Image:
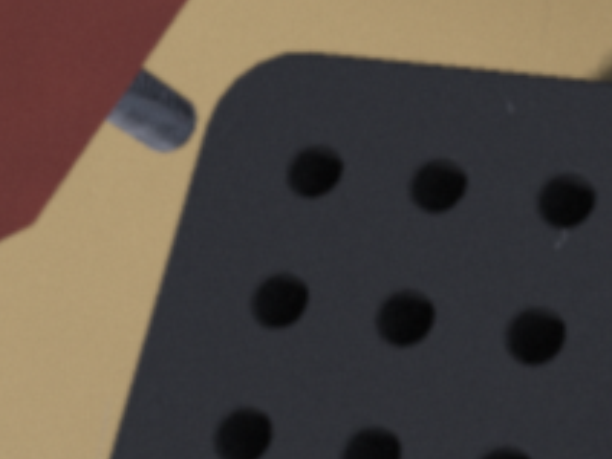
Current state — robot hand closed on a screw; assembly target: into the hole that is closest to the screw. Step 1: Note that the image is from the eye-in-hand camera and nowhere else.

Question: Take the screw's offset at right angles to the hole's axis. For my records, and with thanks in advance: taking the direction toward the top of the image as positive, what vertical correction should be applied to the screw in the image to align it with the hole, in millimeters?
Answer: +1 mm

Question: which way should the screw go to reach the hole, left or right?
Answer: left
